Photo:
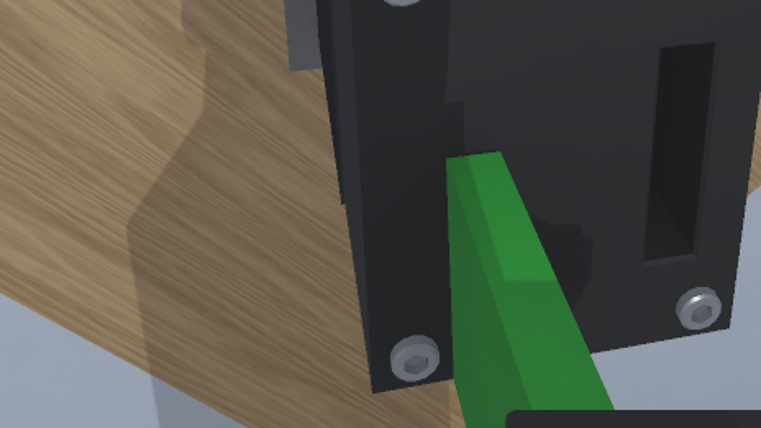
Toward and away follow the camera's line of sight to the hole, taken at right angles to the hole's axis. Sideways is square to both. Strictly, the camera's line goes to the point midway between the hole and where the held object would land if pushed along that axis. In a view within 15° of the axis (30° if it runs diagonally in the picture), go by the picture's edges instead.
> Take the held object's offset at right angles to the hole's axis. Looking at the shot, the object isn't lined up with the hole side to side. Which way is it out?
Left

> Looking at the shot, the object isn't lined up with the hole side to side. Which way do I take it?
Right

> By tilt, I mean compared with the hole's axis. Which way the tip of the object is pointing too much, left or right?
It points too much to the left.

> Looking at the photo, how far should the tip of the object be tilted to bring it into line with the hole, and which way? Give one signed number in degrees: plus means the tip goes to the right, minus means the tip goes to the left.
2°

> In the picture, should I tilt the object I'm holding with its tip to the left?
No

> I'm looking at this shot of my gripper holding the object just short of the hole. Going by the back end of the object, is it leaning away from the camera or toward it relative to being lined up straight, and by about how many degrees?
Toward the camera, 5°

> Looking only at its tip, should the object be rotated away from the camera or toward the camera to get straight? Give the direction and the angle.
Toward the camera, 5°

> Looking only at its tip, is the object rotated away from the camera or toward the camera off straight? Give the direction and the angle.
Away from the camera, 5°
